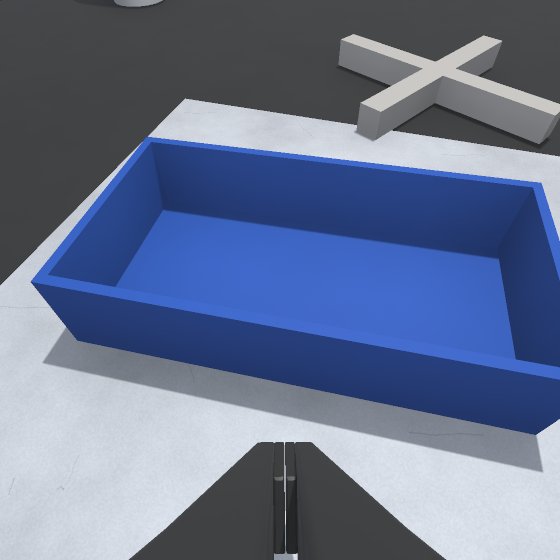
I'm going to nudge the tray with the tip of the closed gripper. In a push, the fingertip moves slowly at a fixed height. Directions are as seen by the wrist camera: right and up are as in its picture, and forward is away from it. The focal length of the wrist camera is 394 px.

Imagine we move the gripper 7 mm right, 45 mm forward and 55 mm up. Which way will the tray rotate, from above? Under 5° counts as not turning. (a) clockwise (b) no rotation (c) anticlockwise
b
